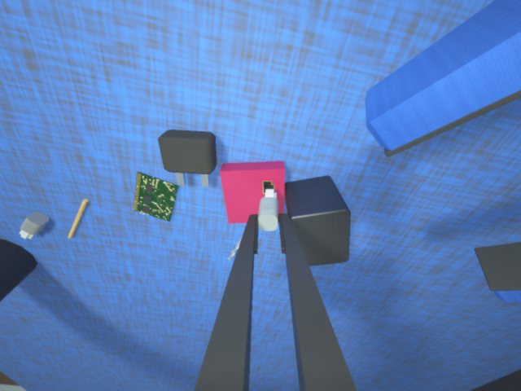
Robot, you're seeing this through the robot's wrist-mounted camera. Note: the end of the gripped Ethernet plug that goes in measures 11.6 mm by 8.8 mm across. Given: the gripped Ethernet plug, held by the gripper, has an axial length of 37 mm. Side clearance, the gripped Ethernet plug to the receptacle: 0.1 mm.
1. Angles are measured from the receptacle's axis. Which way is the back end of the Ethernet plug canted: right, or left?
It's canted left.

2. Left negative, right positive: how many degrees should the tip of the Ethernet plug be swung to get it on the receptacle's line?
-4°

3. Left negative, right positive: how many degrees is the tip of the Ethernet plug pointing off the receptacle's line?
4°

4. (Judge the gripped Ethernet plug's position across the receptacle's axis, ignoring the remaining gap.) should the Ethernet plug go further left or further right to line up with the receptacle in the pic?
further left

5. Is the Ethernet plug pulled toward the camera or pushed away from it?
pushed

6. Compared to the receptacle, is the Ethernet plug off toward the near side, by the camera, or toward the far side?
Toward the far side, 2 mm.

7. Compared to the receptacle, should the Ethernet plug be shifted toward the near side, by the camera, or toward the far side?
Toward the near side, 2 mm.
